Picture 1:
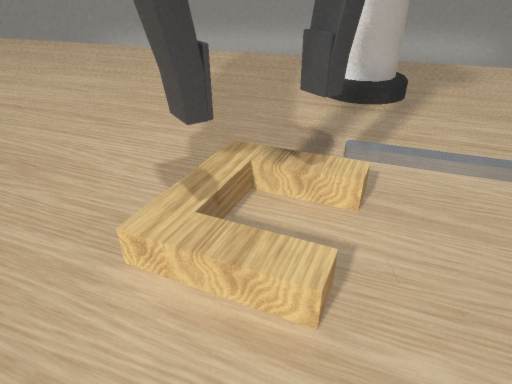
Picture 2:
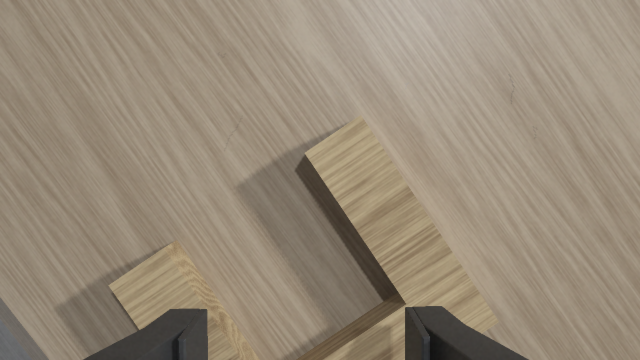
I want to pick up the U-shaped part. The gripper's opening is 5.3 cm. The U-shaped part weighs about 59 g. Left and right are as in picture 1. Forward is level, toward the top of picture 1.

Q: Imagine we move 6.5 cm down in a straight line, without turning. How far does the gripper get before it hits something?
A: About 4.4 cm
